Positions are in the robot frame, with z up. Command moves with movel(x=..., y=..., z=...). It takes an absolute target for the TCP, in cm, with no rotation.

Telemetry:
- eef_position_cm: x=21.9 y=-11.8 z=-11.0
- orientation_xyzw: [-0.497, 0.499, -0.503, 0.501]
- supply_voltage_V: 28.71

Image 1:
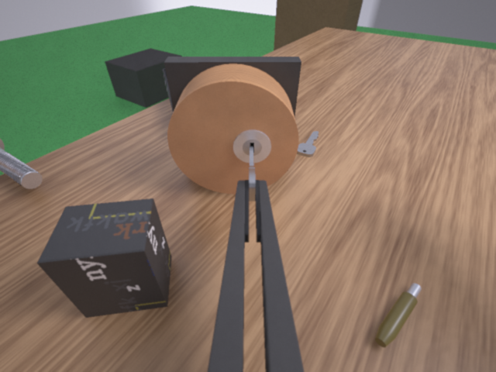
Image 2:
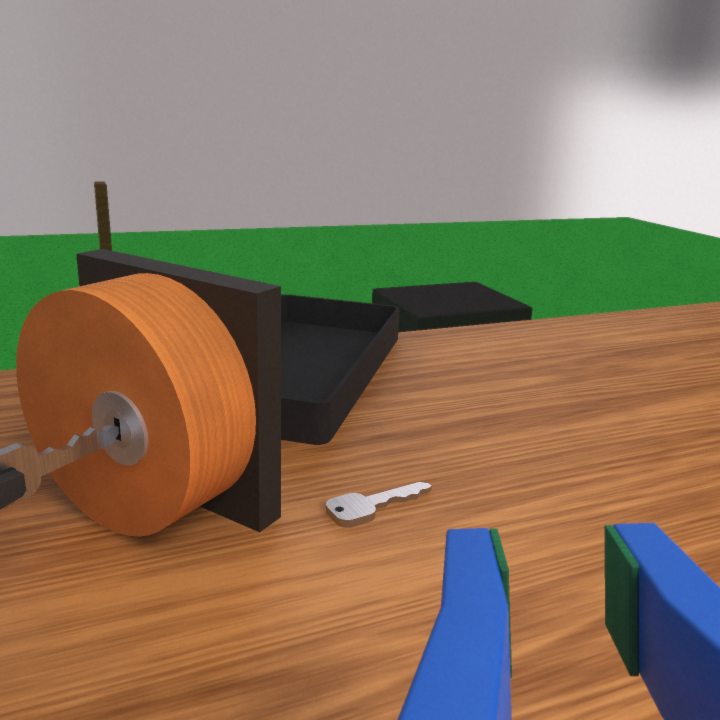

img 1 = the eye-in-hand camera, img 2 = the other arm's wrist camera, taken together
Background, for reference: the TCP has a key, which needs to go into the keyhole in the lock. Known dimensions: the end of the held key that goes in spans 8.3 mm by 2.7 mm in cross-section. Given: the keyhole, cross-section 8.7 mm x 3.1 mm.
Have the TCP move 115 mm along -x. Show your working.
Now at x=21.9 y=-11.8 z=-11.0
Move by x=-11.5 y=0.0 z=0.0
x: 21.9 - 11.5 = 10.4
y: -11.8 + 0.0 = -11.8
z: -11.0 + 0.0 = -11.0
So: movel(x=10.4, y=-11.8, z=-11.0)
